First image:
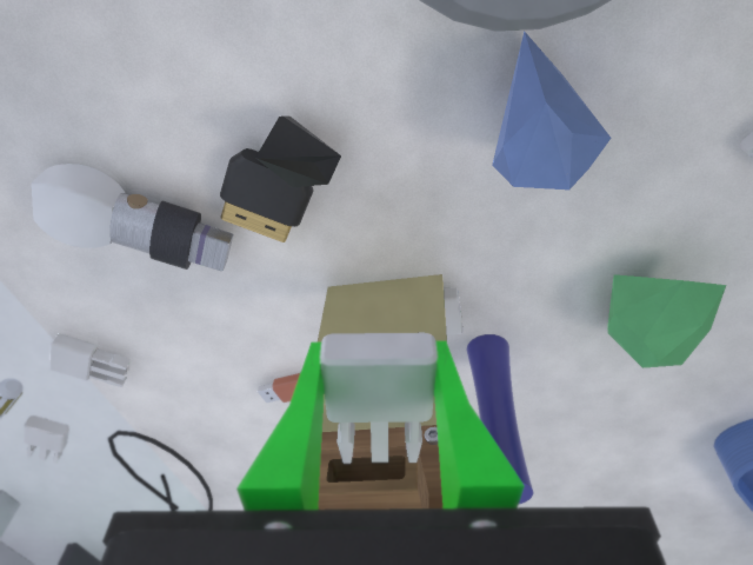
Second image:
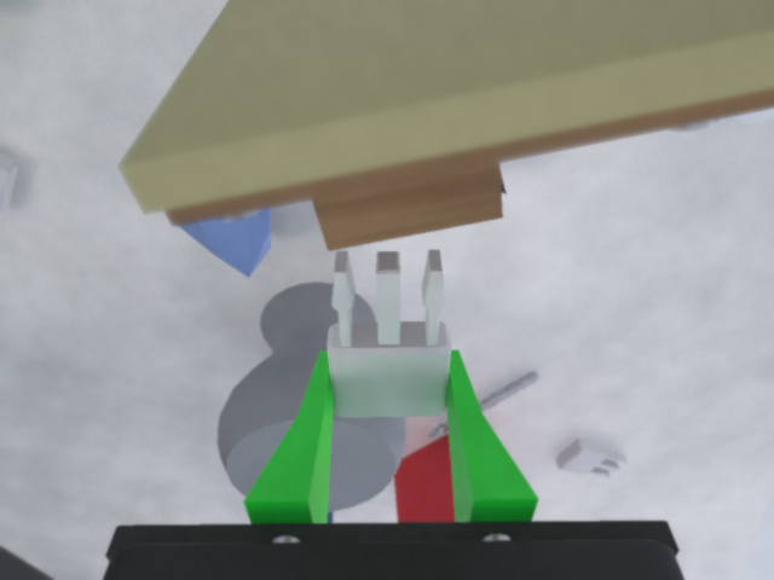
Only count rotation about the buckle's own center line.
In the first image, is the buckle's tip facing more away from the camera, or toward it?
Away
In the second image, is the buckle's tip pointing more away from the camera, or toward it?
Toward
